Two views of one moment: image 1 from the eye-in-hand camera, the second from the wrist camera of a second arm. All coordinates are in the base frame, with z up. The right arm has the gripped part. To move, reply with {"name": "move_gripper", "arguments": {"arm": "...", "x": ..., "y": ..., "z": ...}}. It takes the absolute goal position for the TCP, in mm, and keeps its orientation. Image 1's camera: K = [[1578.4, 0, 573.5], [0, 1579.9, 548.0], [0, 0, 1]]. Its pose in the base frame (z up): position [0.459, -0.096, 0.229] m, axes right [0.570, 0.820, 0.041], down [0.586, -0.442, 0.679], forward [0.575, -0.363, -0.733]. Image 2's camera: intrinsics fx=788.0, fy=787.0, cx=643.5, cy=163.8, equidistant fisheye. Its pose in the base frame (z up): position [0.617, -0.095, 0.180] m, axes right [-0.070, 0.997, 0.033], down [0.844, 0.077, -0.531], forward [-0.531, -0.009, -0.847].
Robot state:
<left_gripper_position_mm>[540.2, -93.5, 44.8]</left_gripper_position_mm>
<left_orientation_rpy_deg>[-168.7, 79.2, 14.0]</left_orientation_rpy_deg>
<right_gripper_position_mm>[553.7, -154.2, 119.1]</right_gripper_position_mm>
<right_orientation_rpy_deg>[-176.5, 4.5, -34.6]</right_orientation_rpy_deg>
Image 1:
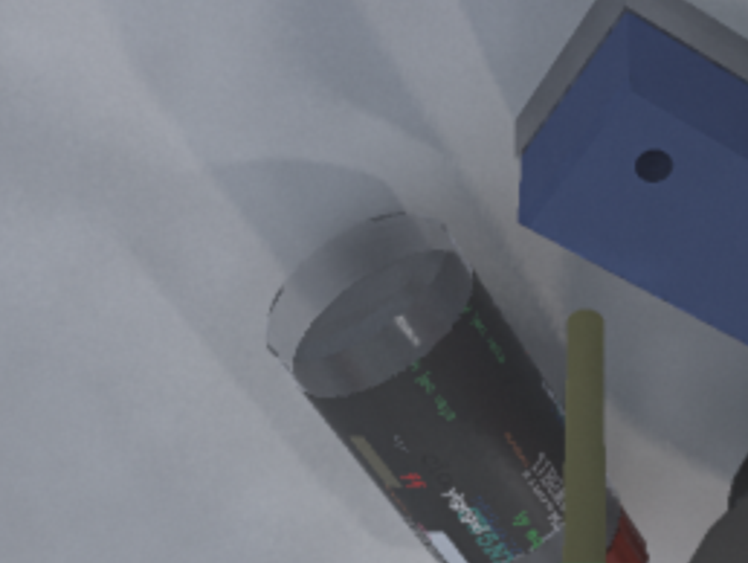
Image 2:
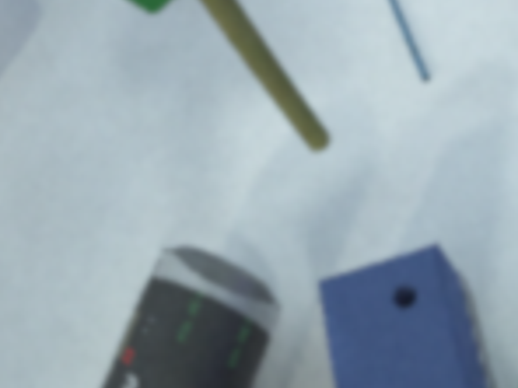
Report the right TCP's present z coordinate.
119.1 mm
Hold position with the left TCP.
{"name": "move_gripper", "arguments": {"arm": "left", "x": 540.2, "y": -93.5, "z": 44.8}}
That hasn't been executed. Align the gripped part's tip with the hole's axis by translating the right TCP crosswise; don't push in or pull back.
{"name": "move_gripper", "arguments": {"arm": "right", "x": 564.8, "y": -150.5, "z": 119.0}}
